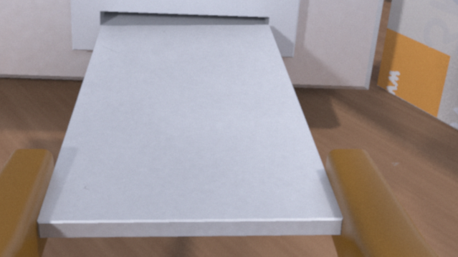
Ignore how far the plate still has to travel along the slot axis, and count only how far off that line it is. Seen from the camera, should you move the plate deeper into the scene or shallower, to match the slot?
Shallower

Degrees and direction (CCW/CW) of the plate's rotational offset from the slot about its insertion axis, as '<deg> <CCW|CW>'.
2.2 CCW

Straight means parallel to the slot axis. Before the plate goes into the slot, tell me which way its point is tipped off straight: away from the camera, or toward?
Away
